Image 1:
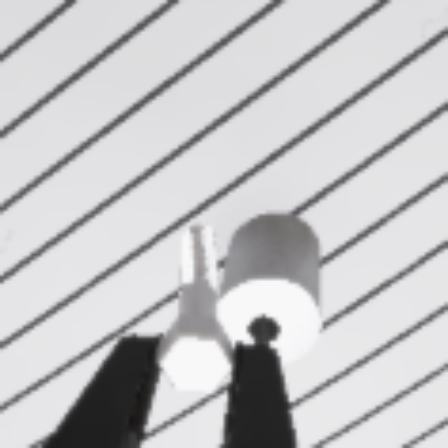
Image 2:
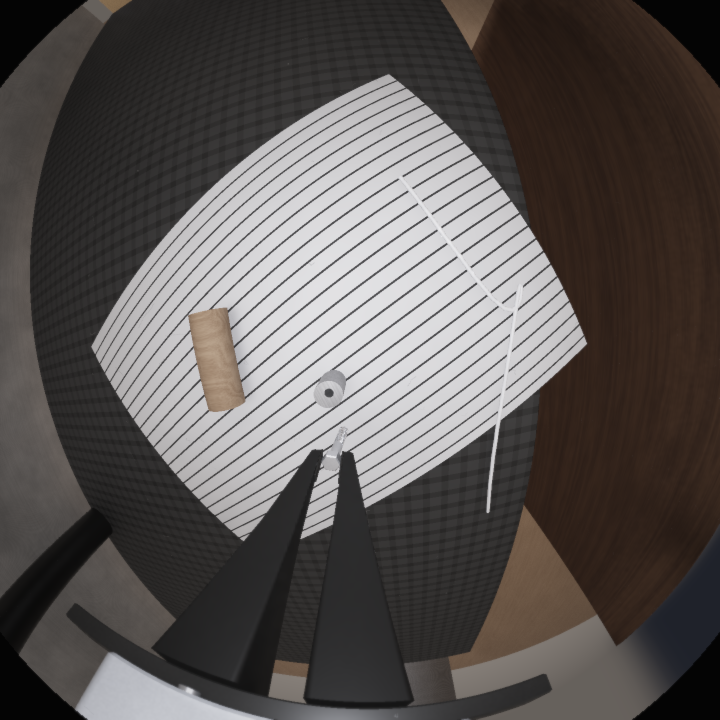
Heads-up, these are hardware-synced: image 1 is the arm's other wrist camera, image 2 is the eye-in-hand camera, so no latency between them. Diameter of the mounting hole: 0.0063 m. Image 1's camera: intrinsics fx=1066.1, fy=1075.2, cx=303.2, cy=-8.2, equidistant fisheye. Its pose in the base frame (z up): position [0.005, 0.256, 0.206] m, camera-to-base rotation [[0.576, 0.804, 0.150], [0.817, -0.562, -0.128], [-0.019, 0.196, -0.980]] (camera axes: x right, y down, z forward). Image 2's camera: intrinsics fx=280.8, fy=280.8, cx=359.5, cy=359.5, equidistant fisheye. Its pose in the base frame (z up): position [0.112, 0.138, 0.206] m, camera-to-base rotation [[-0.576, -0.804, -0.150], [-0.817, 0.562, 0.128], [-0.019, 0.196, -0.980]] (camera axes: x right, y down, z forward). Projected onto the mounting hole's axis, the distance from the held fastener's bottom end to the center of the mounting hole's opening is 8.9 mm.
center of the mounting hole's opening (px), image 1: (263, 329)
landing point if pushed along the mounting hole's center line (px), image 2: (344, 424)
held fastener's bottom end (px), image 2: (343, 430)
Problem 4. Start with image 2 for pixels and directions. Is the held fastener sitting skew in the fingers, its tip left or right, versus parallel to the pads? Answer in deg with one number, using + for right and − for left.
+5
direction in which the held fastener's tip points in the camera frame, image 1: [-0.08, -0.20, 0.98]
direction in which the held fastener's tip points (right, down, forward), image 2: [0.11, -0.19, 0.97]
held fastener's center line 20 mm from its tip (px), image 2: (338, 444)
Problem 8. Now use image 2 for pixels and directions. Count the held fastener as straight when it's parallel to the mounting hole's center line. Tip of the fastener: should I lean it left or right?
Left.
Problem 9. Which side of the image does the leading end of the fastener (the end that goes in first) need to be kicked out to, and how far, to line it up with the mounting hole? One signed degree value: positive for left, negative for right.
5°
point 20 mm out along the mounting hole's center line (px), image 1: (257, 386)
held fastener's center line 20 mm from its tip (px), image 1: (198, 292)
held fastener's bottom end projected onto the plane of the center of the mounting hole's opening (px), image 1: (205, 217)
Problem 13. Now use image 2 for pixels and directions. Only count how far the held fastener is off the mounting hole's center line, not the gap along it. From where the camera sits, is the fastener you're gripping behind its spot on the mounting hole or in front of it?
Behind
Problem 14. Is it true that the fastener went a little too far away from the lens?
Yes
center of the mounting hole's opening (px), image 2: (329, 393)
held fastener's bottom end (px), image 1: (200, 238)
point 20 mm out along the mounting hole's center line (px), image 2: (324, 403)
